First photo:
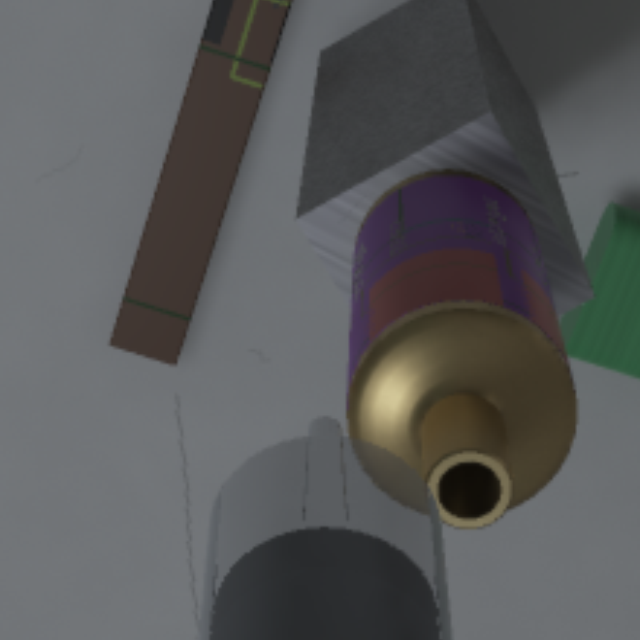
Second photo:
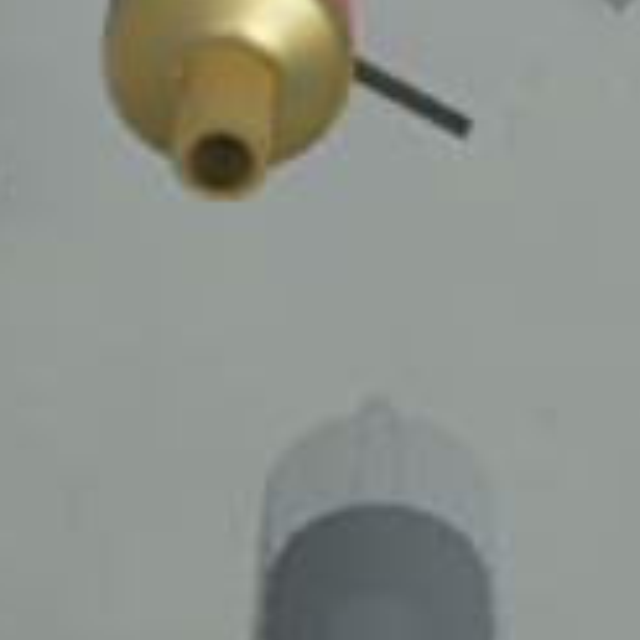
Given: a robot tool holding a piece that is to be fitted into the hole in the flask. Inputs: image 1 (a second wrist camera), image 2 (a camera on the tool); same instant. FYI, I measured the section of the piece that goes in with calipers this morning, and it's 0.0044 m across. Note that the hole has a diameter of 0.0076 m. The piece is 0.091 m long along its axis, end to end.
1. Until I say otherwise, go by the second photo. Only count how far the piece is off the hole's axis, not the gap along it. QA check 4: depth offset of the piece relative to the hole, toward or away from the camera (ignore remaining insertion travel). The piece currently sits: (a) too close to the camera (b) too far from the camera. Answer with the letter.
b
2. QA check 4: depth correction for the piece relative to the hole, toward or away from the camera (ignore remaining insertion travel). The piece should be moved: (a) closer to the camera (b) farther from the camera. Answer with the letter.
a
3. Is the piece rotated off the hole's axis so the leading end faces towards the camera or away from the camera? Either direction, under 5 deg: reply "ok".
away
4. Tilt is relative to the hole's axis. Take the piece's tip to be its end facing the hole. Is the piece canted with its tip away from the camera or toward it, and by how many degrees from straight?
Tip away from the camera, 8°
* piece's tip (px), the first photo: (324, 430)
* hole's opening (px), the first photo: (469, 490)
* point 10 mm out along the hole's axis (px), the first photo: (473, 528)
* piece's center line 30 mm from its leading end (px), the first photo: (325, 603)
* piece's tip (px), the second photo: (378, 408)
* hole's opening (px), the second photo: (220, 162)
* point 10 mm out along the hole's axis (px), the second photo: (216, 211)
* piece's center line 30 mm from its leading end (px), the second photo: (378, 578)
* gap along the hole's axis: 22.0 mm
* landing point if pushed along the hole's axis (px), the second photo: (372, 288)
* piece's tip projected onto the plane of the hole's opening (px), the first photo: (330, 354)
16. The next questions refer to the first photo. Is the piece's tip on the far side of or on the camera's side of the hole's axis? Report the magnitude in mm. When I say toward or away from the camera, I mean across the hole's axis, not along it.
camera's side, 17.6 mm
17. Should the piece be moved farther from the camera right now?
Yes
